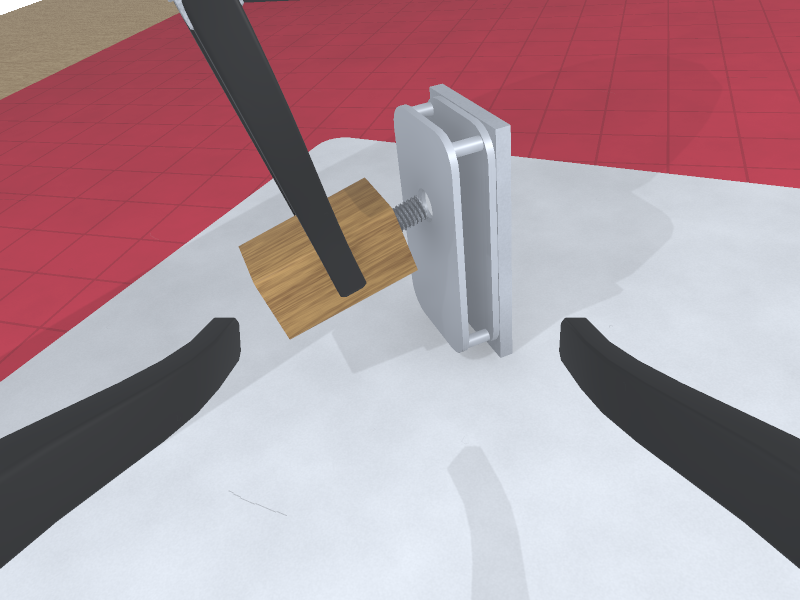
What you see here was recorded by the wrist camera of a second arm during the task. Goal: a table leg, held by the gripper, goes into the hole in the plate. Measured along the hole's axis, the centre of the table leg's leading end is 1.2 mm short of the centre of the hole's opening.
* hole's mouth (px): (424,205)
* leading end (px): (422,206)
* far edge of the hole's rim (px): (420,206)
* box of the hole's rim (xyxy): [418, 191, 431, 219]
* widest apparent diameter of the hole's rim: 29 px
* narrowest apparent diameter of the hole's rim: 9 px
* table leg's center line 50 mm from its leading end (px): (302,272)
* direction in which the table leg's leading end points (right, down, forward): [0.87, -0.49, 0.10]
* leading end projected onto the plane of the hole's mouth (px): (425,205)
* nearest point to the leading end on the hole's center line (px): (421,206)
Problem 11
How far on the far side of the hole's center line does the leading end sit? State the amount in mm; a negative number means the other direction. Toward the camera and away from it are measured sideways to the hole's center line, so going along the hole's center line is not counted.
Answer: 0
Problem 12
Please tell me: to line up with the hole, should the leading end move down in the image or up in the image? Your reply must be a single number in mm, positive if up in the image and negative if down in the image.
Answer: 0
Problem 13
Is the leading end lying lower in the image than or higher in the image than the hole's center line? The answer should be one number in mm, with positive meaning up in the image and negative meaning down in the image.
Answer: 0
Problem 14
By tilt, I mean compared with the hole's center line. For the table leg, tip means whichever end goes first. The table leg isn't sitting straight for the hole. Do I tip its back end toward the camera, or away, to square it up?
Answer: Toward
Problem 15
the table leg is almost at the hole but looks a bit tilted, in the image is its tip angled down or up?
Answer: its tip is angled up.
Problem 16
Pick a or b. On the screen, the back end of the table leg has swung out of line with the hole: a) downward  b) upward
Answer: a
